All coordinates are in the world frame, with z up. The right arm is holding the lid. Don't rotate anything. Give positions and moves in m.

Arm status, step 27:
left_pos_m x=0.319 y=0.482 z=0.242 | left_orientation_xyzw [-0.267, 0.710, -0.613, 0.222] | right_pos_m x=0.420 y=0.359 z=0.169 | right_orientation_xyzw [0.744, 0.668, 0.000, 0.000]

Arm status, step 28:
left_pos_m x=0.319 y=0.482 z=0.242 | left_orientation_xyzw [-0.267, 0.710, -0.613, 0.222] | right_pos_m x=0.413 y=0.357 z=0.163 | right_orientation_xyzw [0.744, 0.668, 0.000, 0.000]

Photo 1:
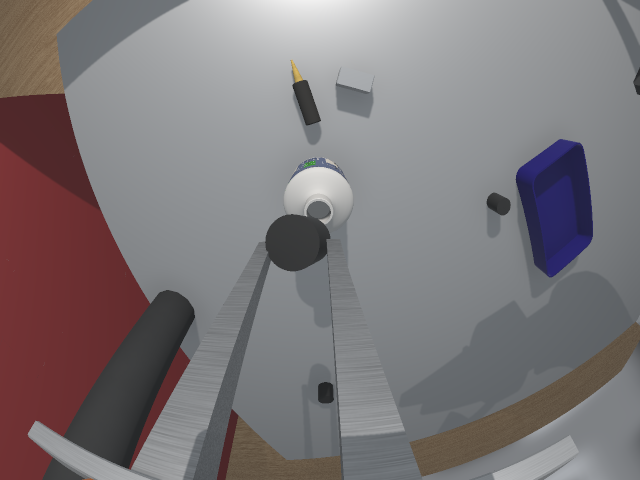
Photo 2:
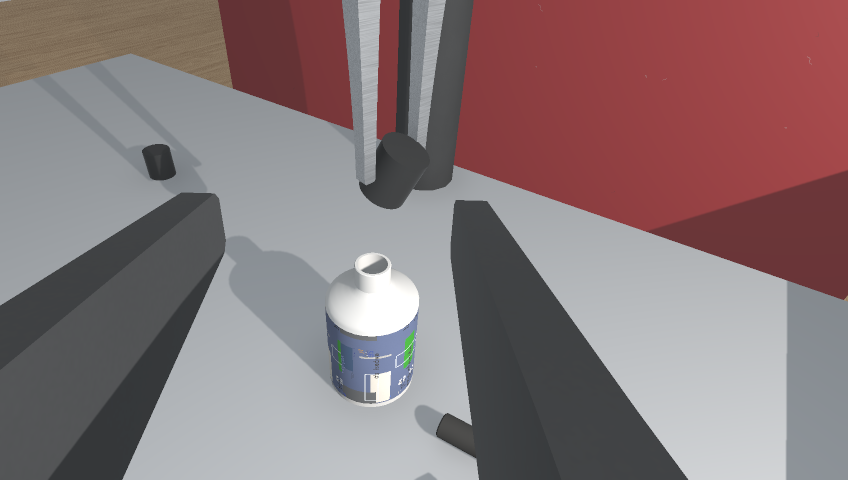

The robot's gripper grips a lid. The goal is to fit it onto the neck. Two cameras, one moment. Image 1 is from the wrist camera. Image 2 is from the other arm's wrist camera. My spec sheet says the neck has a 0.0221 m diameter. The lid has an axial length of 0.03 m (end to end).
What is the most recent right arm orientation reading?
[0.744, 0.668, 0.000, 0.000]

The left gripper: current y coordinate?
0.482 m
